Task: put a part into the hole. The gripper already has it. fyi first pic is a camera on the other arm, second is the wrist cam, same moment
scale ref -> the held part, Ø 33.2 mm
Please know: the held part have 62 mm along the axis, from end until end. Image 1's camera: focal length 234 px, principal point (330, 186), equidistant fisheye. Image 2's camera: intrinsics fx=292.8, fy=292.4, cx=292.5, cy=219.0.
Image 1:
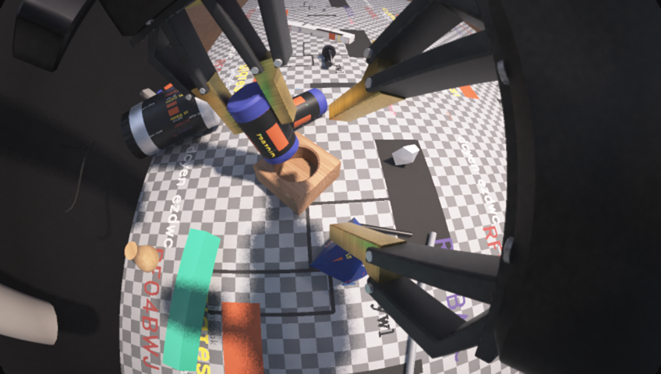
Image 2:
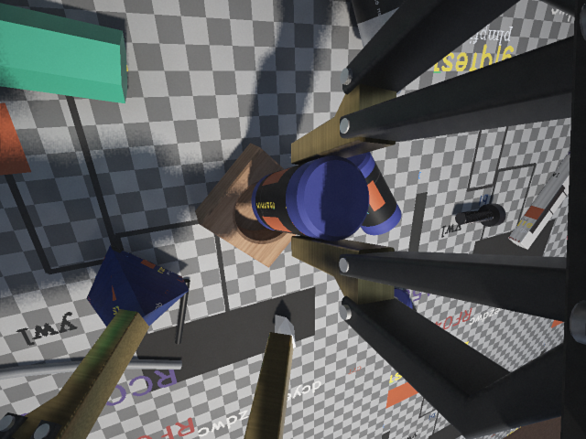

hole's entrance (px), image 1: (296, 162)
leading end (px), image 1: (281, 150)
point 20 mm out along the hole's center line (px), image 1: (294, 147)
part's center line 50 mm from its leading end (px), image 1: (253, 106)
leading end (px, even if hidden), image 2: (278, 201)
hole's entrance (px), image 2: (266, 213)
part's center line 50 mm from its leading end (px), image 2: (322, 199)
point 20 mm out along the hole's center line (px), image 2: (277, 224)
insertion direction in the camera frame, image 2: [-0.38, -0.35, 0.85]
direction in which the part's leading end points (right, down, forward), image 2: [-0.42, -0.03, 0.91]
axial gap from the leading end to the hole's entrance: 13.5 mm
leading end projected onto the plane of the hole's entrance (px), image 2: (270, 195)
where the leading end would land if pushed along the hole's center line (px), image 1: (283, 159)

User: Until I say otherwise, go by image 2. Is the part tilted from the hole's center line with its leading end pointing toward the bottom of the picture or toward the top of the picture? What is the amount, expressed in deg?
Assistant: down, 18°

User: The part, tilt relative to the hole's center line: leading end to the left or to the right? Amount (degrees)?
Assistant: left, 3°

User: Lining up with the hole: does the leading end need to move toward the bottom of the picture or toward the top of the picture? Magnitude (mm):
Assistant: down, 11.3 mm

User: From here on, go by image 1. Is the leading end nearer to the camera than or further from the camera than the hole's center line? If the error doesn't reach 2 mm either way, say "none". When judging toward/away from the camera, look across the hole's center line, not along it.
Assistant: further
